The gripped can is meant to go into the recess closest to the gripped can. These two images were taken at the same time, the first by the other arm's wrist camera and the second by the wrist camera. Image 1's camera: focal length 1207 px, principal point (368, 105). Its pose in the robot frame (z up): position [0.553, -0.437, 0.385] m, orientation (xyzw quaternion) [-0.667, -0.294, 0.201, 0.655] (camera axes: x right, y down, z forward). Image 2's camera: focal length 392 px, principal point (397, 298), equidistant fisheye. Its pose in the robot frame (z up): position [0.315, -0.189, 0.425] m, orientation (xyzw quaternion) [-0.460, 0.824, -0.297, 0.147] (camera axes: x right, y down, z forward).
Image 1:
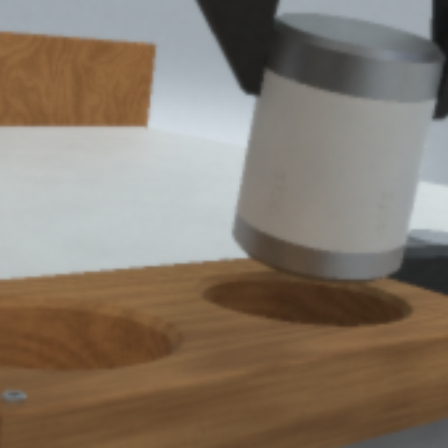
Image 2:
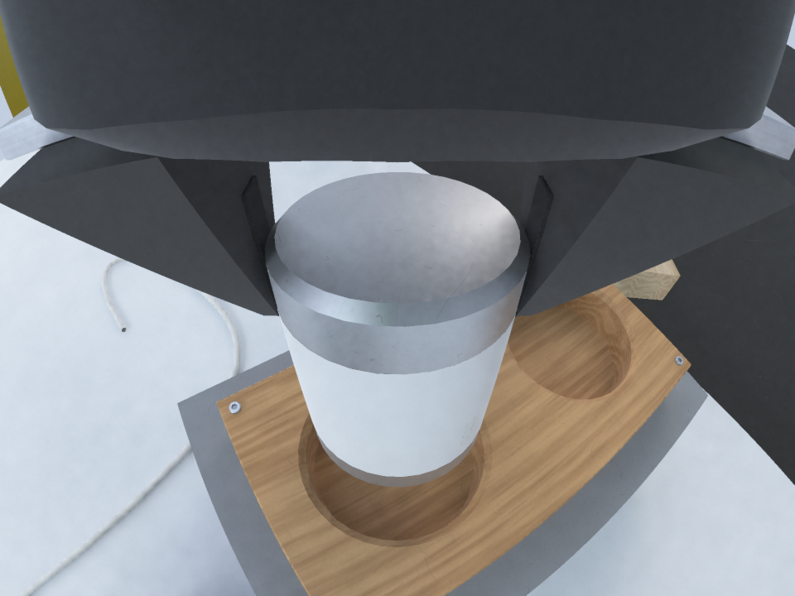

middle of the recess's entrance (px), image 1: (304, 296)
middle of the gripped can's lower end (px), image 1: (315, 252)
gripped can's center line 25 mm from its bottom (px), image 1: (334, 159)
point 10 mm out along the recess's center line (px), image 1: (308, 258)
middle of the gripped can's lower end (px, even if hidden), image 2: (397, 413)
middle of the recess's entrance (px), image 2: (395, 450)
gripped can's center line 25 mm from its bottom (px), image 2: (397, 353)
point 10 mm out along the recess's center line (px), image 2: (396, 439)
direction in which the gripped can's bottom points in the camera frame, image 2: [0.00, 0.75, 0.67]
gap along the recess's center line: 13 mm
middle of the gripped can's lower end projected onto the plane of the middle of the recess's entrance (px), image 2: (396, 429)
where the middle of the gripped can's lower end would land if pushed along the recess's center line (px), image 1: (309, 302)
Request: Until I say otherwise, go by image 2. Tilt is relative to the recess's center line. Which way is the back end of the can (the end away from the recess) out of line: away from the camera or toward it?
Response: Away from the camera
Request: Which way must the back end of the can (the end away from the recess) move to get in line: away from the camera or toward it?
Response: Toward it
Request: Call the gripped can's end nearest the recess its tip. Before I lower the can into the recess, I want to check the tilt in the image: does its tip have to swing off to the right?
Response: No
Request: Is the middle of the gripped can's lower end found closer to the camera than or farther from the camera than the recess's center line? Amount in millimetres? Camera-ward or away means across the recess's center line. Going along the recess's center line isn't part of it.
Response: 6 mm farther
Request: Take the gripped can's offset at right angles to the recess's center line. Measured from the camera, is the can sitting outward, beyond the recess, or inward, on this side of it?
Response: Outward
